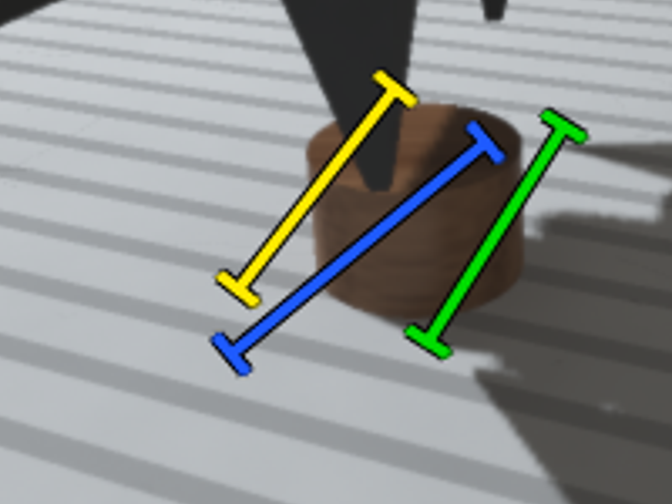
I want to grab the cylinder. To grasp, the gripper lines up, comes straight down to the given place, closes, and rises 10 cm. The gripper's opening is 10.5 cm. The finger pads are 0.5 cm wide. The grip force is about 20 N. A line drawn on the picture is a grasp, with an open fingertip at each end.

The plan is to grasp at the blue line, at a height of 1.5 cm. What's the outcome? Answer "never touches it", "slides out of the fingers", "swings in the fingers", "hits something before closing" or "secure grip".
secure grip
